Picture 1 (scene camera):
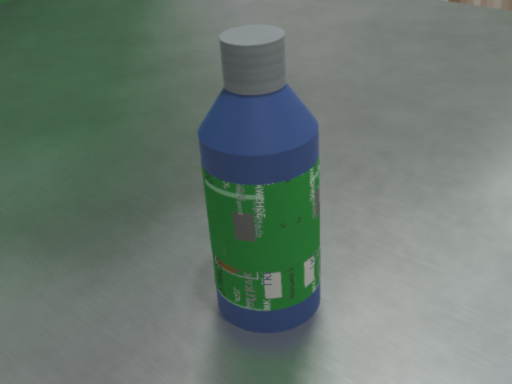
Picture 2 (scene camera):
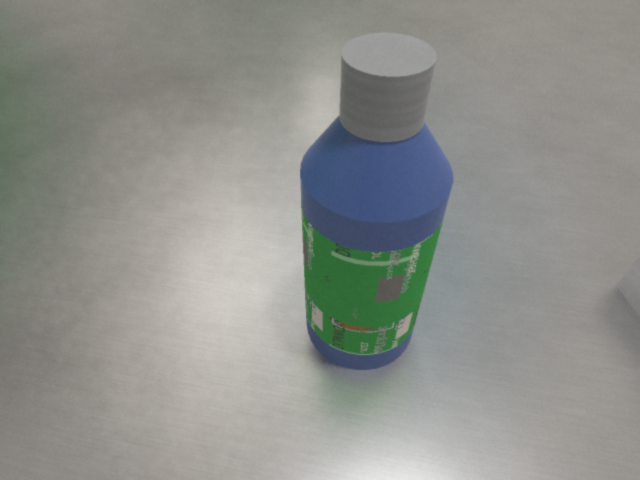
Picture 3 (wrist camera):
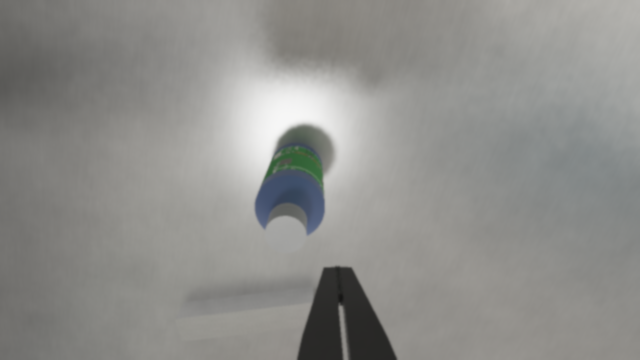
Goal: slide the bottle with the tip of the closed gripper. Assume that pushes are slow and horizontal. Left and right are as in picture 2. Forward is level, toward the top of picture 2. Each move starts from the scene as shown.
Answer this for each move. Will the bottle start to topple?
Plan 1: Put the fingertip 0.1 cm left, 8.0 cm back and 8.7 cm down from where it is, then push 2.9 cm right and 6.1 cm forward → Yes
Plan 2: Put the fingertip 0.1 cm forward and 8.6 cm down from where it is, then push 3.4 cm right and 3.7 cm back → Yes
